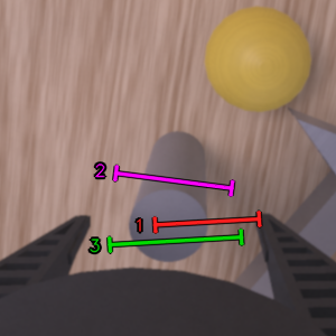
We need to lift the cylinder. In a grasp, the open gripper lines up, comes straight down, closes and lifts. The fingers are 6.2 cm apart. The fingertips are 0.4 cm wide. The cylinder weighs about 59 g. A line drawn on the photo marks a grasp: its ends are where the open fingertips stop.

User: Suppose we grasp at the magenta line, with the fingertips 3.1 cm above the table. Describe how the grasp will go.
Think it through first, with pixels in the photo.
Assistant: Open fingertips: [115, 173] and [231, 188]
Way in: clear.
The fingers overlap it by 4.7 cm from their tips.
Width at the pads: 3.2 cm
Once gripped, the pads press on it head-on.
Weight: about 59 g
Center of mass: [174, 185], 0.1 cm horizontally from the middle of where it's gripped
The pads can hold that.
Answer: It's held firmly, and lifts cleanly.
